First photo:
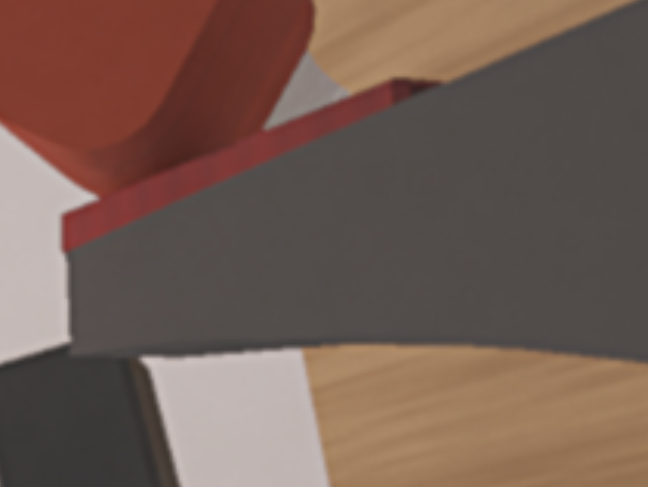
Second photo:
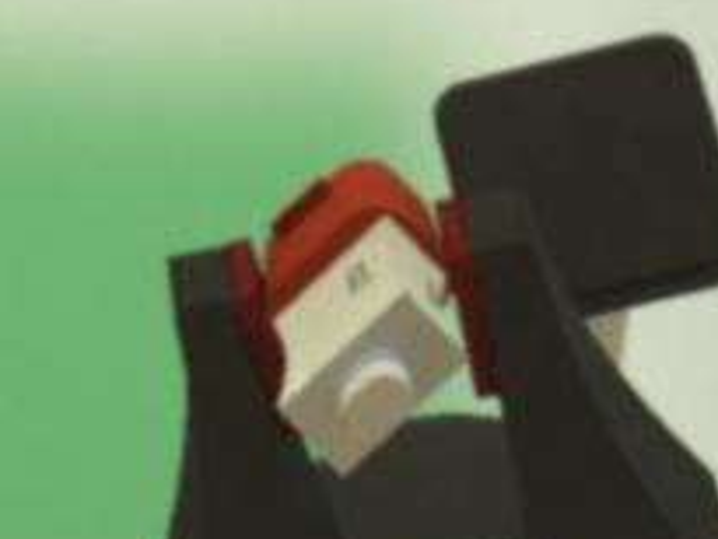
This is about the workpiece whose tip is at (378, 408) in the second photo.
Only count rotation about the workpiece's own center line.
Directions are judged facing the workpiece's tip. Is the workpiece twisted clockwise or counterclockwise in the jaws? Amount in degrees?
counterclockwise, 32 degrees
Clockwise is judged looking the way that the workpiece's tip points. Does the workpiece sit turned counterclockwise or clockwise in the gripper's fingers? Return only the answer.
clockwise
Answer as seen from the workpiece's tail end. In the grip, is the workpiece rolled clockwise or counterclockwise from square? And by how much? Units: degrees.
clockwise, 32 degrees
